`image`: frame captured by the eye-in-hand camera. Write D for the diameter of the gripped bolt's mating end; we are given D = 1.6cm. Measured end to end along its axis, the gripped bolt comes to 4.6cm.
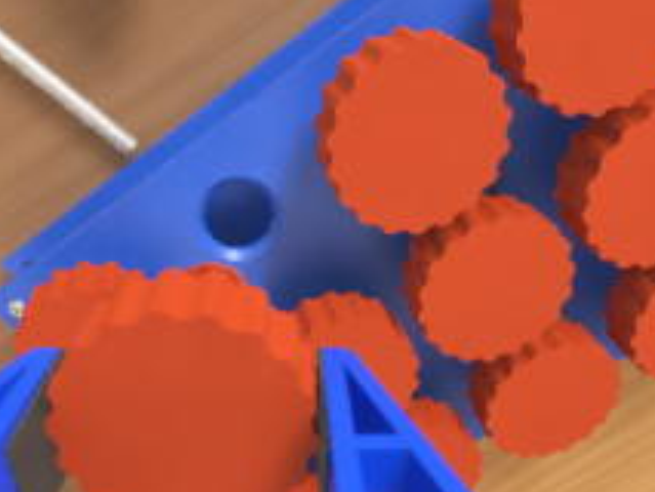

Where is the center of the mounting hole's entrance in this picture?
(239, 220)
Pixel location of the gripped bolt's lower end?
(212, 298)
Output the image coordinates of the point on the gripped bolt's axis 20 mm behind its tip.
(202, 347)
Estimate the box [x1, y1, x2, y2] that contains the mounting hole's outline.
[203, 185, 273, 253]
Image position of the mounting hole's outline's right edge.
(273, 213)
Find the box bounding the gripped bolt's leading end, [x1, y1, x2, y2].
[175, 263, 249, 331]
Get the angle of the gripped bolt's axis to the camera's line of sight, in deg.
25
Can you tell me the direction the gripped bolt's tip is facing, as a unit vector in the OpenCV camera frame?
[0.00, -0.55, 0.84]
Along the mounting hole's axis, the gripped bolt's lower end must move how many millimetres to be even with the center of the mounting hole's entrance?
39 mm
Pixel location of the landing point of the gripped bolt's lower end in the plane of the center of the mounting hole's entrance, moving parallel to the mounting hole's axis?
(202, 222)
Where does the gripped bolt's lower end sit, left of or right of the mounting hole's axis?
Left
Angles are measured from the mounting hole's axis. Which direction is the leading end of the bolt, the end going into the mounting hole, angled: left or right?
right
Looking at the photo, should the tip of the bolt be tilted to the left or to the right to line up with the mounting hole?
To the left.
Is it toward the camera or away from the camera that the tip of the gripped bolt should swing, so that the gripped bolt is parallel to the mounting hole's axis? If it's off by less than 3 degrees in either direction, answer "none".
Toward
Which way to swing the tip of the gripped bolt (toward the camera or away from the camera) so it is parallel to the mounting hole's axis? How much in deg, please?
5 degrees toward
